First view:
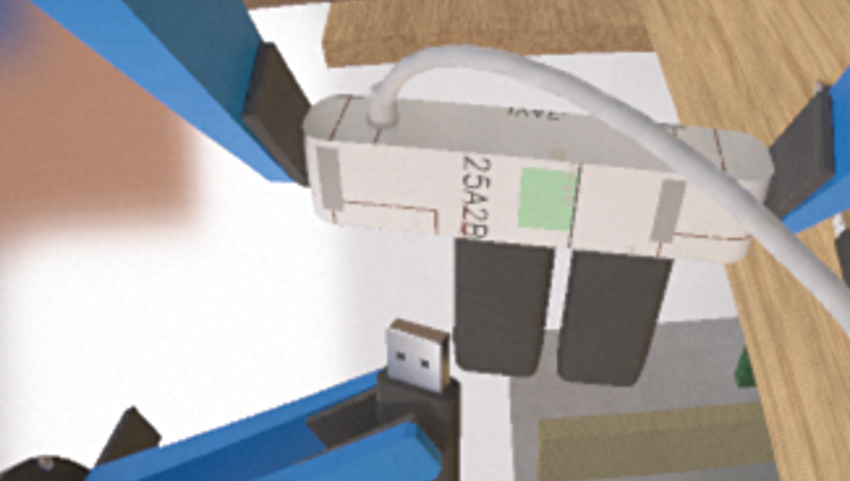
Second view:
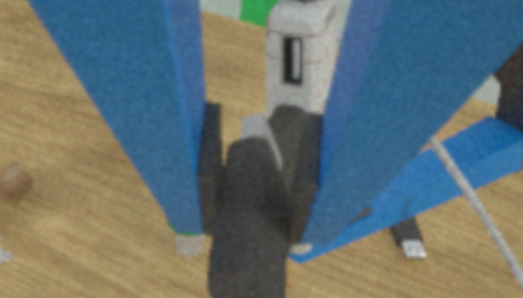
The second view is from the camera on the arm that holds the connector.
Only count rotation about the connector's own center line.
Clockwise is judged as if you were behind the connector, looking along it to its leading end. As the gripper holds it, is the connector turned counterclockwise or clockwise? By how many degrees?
counterclockwise, 24°
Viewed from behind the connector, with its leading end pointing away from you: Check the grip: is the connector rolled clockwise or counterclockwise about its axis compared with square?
counterclockwise
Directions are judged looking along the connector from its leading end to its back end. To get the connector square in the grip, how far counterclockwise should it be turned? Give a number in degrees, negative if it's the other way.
24
